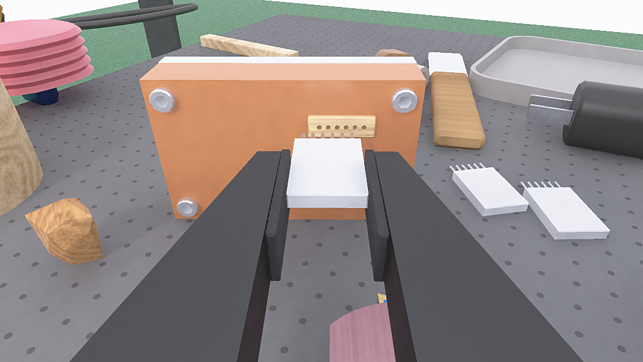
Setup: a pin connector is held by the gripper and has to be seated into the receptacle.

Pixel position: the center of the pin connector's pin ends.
[327, 134]

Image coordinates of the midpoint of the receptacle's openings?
[341, 128]

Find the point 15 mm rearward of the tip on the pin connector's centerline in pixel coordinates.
[327, 163]

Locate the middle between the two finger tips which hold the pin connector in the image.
[327, 169]

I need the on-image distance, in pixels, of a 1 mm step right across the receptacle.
3.5

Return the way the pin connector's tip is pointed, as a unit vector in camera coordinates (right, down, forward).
[0.01, -0.54, 0.84]

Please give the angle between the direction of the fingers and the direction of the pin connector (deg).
0

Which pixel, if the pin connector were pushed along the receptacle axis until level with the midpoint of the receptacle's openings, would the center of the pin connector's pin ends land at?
[327, 119]

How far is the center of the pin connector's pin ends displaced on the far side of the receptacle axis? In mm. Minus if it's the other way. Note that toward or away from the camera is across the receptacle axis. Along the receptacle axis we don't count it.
-3
